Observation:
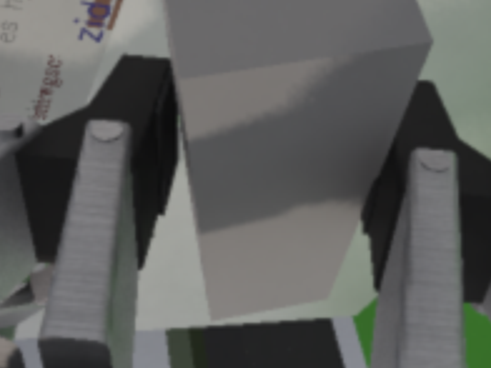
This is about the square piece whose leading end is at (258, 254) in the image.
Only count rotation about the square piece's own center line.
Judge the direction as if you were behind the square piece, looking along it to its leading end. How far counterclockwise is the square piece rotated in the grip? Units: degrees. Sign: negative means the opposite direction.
+16
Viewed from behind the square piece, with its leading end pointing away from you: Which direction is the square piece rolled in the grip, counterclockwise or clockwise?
Counterclockwise
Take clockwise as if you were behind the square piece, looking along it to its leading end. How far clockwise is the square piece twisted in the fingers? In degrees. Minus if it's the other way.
-16
